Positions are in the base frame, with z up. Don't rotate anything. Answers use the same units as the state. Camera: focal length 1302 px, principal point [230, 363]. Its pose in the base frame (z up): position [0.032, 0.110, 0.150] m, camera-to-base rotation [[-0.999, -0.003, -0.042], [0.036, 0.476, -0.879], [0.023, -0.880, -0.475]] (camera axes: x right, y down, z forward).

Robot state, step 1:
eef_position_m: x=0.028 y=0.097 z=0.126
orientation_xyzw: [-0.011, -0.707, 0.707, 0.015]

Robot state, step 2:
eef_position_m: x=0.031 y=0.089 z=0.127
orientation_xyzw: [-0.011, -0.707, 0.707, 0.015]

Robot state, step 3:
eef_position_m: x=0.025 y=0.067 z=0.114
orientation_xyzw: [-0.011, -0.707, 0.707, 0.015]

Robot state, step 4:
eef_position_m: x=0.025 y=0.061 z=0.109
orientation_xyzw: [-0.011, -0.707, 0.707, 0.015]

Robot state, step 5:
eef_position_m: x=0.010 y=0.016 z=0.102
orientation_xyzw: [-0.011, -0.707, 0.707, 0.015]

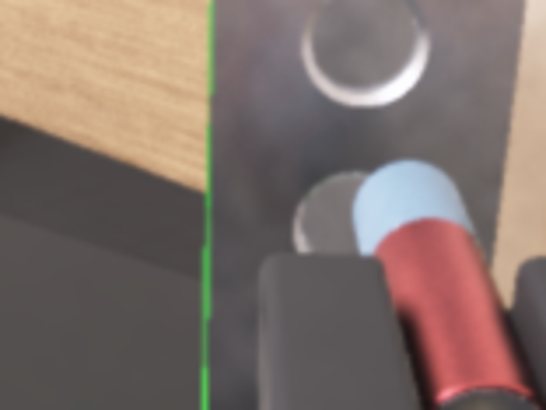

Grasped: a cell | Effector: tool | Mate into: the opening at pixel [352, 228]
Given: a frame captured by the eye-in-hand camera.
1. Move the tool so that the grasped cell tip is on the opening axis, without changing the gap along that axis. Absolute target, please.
x=0.014 y=0.016 z=0.095
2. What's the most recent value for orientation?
[-0.011, -0.707, 0.707, 0.015]
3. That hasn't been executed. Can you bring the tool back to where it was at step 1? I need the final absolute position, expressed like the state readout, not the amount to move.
x=0.028 y=0.097 z=0.126
